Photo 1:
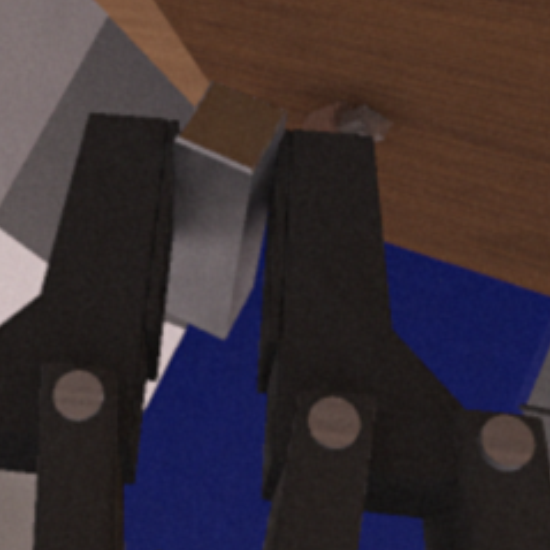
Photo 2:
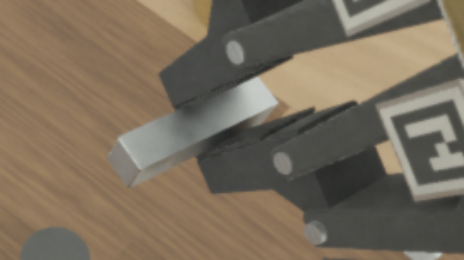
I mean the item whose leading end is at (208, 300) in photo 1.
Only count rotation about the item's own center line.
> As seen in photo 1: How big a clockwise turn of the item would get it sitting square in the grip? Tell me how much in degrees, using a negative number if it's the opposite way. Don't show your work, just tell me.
-22
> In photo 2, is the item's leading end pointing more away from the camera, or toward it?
Toward
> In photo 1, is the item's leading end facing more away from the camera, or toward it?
Away
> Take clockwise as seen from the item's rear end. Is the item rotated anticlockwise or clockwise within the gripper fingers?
Clockwise
